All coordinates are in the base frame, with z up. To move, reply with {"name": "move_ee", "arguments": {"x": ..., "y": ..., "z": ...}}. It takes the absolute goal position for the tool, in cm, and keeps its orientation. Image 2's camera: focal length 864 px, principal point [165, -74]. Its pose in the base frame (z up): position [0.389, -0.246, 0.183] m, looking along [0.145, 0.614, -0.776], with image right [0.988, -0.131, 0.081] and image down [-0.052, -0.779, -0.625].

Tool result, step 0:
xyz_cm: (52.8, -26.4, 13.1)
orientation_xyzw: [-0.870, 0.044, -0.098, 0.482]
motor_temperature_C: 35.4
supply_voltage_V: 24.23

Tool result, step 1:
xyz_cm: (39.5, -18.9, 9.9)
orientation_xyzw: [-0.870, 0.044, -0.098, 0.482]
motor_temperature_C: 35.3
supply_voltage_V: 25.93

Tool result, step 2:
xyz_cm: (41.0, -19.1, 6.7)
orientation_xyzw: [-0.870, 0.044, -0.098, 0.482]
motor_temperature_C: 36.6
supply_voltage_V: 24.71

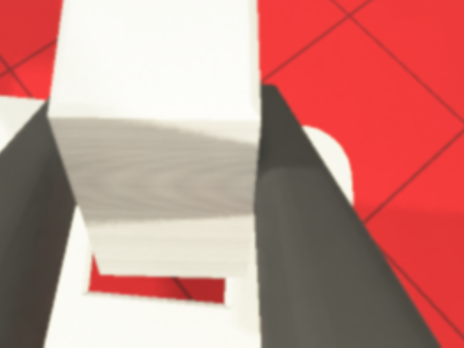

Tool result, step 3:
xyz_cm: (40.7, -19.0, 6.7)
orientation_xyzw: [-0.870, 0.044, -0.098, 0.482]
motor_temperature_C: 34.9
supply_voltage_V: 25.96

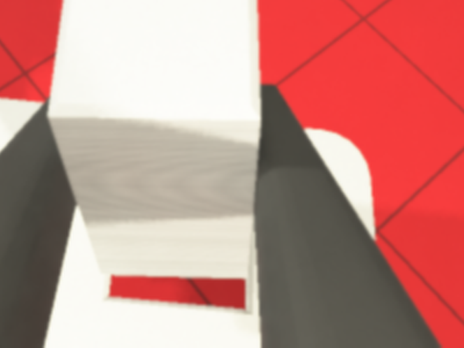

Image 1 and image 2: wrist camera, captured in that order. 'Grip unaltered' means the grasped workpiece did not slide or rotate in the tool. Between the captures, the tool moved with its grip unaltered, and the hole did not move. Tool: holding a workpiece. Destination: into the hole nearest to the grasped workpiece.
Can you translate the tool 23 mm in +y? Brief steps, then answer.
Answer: Now at (40.7, -19.0, 6.7)
Move by (0.0, 2.3, 0.0)
x: 40.7 + 0.0 = 40.7
y: -19.0 + 2.3 = -16.7
z: 6.7 + 0.0 = 6.7
Answer: {"name": "move_ee", "arguments": {"x": 40.7, "y": -16.7, "z": 6.7}}

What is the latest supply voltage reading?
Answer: 25.96 V
